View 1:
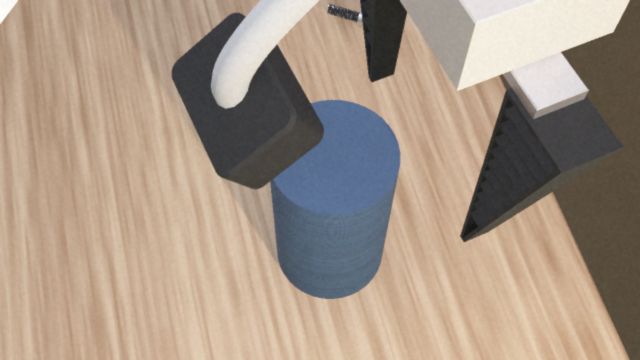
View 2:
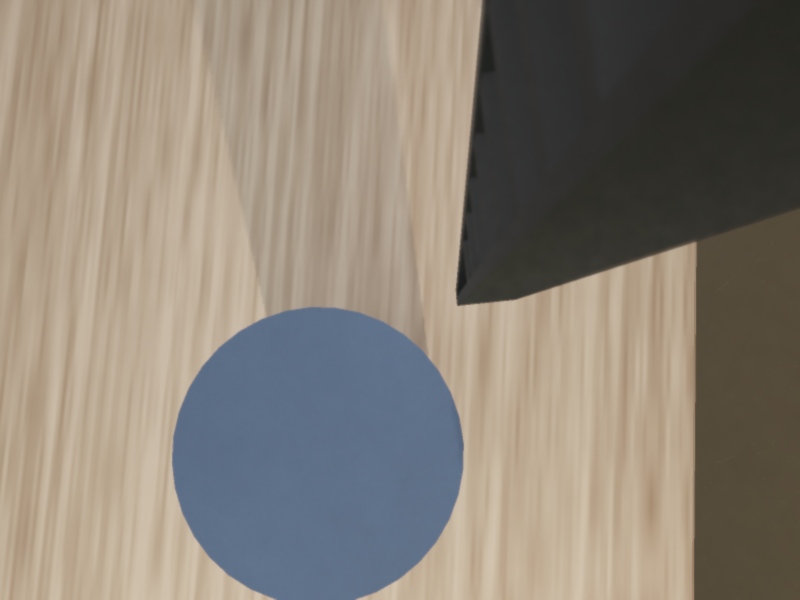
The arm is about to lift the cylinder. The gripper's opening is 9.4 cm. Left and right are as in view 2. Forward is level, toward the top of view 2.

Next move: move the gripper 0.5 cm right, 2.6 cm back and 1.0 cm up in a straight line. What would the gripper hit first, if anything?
Nothing
